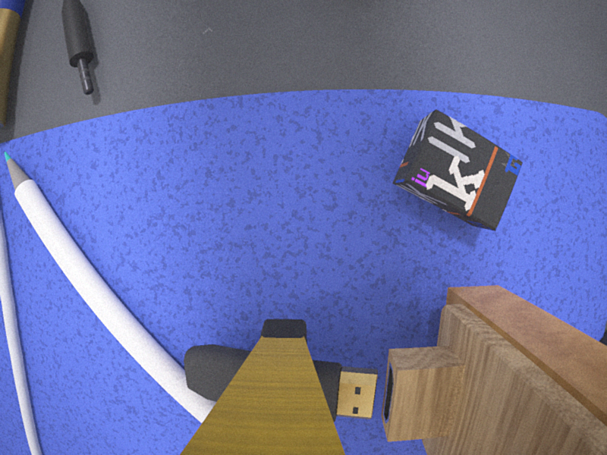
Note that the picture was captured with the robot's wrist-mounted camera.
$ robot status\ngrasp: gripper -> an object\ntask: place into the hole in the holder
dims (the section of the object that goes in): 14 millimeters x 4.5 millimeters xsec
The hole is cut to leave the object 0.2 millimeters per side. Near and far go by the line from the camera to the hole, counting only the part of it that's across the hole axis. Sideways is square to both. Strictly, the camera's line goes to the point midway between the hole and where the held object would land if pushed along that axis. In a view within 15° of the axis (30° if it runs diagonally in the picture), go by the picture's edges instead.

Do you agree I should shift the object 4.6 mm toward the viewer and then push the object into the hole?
Not yet. Tilt the object's rear end 7° toward the bottom of the picture and 8° toward the viewer, pivoting on its tip. Then make that move, and guide it straight in.
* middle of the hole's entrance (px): [388, 396]
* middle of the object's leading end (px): [374, 397]
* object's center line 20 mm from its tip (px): [295, 388]
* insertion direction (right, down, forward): [1.00, 0.01, -0.05]
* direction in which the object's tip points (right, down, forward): [0.97, 0.05, -0.22]
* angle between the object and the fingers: 103°
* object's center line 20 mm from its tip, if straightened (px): [293, 396]
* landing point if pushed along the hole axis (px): [385, 396]
